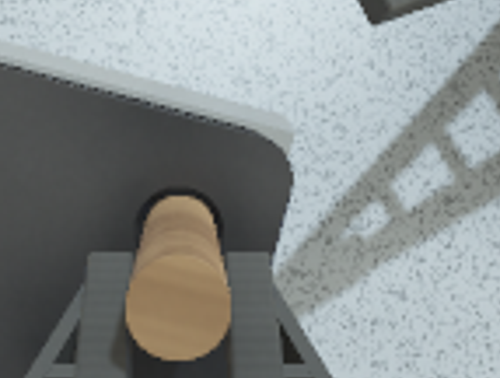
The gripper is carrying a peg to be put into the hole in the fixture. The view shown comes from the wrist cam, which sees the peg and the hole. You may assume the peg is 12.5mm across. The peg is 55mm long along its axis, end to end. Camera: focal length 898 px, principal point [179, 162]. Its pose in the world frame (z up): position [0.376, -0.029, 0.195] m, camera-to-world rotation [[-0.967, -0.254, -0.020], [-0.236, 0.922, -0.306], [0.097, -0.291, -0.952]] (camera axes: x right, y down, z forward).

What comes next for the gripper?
It's lined up and straight, so push it straight in.

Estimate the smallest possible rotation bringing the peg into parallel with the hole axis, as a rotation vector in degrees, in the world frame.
[0, 0, 0]

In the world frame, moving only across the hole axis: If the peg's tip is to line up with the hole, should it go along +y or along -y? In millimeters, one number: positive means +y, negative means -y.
0.2

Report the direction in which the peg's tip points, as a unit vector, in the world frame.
[0.00, -0.39, -0.92]

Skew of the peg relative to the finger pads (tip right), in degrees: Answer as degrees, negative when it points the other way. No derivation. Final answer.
0
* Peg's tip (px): [179, 230]
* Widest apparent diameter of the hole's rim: 73 px
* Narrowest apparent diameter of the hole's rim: 72 px
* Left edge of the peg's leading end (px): [144, 230]
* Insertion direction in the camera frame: [0.00, -0.09, 1.00]

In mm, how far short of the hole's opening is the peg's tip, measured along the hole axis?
Can't tell exactly from nearly end-on: about 0 to 11 mm. A look from the side would help.
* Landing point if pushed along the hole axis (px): [179, 230]
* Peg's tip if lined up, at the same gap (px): [178, 231]
